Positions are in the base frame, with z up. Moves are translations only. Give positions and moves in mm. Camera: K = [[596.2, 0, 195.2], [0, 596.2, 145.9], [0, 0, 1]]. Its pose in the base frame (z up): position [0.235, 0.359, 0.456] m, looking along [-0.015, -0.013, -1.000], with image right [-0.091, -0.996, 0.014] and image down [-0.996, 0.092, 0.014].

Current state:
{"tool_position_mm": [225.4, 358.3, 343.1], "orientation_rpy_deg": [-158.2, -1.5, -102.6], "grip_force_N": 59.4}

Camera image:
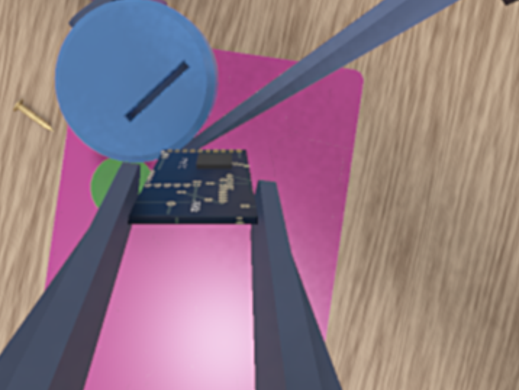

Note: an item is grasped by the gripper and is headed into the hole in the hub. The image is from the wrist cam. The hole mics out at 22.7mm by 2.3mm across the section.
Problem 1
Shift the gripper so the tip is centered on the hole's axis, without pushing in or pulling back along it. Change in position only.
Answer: [16.7, 12.6, 0.1]
